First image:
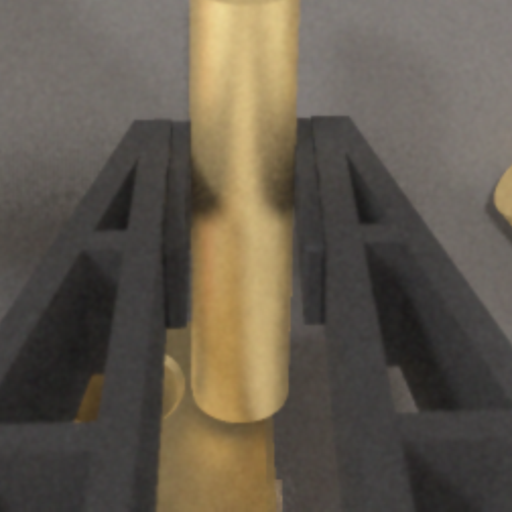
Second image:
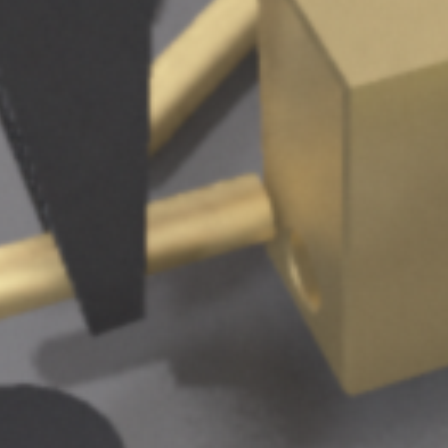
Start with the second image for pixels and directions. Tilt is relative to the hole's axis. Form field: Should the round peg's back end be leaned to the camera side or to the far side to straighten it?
The back end should be leaned 2° to the camera side.

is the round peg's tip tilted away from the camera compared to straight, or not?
no

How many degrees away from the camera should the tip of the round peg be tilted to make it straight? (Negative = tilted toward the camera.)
2°

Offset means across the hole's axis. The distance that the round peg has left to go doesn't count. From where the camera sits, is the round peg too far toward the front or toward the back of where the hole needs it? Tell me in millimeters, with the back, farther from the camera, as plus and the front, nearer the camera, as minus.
+8.2 mm

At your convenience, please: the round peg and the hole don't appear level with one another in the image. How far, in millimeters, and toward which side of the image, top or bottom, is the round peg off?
Toward the top, 12.4 mm

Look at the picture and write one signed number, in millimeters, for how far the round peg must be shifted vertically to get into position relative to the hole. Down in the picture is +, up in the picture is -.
+12.4 mm
